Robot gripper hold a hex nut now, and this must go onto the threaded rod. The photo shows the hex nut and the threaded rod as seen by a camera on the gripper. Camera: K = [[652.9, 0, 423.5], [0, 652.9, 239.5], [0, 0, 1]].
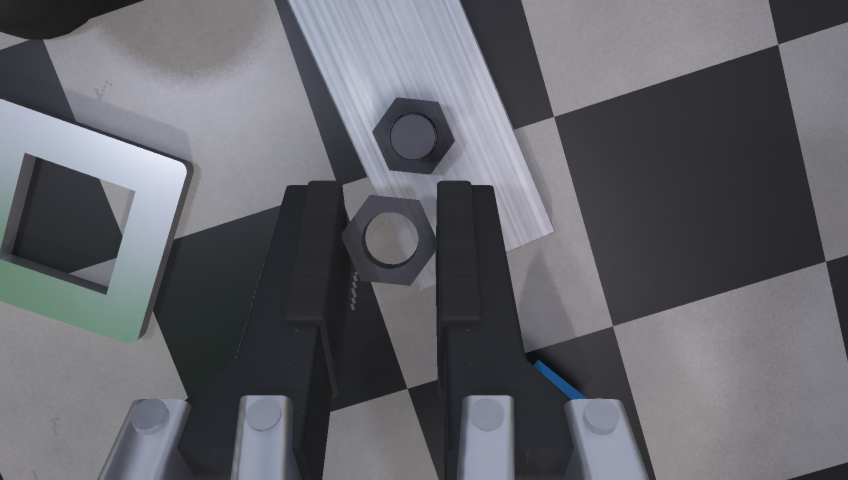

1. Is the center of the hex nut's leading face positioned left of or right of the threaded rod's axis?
left
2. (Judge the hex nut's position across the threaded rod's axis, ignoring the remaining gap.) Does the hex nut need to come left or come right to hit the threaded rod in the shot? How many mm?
Right, 4.1 mm
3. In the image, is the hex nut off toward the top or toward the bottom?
Bottom
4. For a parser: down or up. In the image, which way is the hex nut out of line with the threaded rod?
down
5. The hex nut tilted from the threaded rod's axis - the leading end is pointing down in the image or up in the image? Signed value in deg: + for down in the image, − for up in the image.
6
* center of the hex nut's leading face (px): [392, 237]
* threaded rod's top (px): [412, 137]
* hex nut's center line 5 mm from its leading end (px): [390, 239]
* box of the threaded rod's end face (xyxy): [389, 113, 436, 160]
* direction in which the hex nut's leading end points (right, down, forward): [0.00, -0.06, 1.00]
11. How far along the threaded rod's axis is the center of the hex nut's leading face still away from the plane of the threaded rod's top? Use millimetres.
Can't tell exactly when looking along the axis: roughly 0 to 12 mm. A side view would help.
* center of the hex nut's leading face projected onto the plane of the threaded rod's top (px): [393, 231]
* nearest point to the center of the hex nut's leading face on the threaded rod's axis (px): [412, 137]
